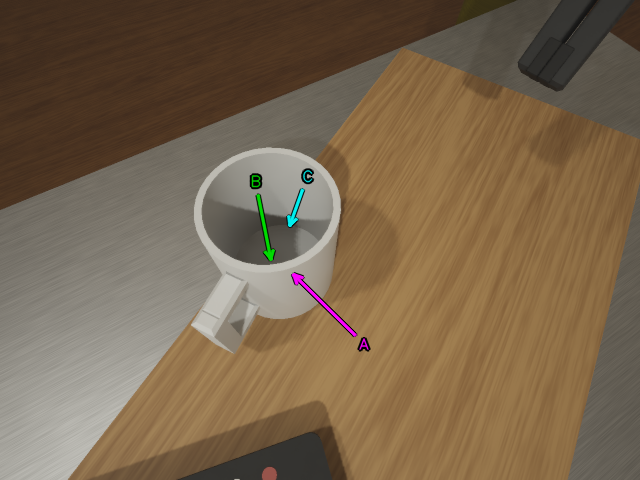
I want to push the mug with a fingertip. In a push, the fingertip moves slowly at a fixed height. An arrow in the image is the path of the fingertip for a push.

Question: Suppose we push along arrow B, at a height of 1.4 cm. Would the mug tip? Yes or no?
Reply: No

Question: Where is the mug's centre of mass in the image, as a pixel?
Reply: (271, 254)
